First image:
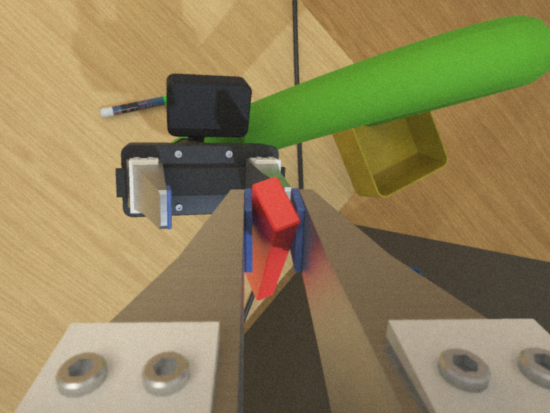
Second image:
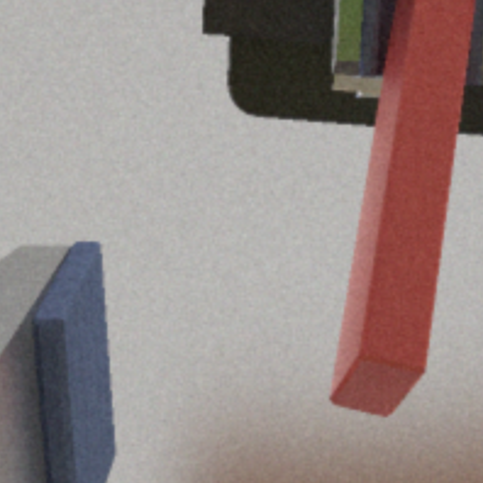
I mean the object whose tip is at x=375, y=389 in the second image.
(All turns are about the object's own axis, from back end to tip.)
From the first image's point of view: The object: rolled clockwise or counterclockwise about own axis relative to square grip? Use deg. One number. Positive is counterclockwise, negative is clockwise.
+22.9
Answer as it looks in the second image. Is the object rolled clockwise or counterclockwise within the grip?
Clockwise
